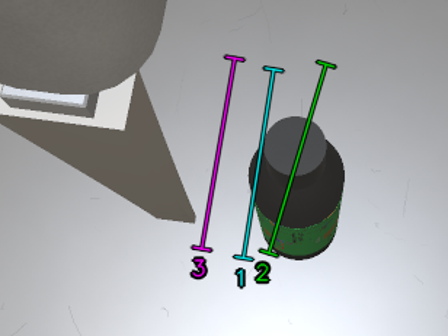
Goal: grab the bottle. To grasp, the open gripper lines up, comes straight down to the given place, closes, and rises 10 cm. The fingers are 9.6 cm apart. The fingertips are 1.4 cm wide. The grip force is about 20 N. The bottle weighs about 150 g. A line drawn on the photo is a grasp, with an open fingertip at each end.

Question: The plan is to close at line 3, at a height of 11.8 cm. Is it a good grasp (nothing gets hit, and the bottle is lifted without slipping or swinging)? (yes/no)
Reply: no
